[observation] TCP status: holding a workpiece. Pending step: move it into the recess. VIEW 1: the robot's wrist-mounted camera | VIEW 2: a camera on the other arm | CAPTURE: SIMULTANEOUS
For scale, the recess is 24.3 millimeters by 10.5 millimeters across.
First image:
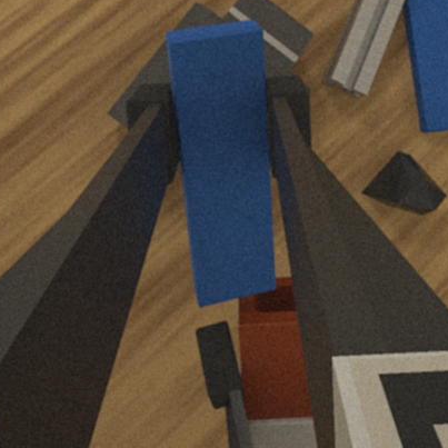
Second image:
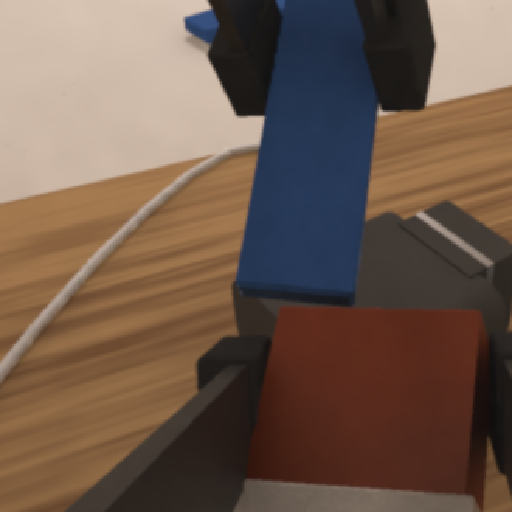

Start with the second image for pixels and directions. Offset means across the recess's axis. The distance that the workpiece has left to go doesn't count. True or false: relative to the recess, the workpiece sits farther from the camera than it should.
True
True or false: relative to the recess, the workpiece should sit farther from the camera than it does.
False
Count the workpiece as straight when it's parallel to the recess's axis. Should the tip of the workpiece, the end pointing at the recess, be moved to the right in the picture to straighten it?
No
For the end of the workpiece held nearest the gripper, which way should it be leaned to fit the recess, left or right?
right
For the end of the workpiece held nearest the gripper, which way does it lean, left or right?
left
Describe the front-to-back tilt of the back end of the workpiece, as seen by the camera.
Leaning toward the camera
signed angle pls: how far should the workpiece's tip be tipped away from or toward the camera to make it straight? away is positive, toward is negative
-7°
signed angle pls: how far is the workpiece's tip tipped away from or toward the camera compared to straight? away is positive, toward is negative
+7°
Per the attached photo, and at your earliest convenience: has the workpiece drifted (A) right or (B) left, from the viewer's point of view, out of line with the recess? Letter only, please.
B
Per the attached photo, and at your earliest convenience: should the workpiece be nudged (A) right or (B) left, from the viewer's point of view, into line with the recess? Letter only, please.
A
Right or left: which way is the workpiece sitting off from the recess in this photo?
left
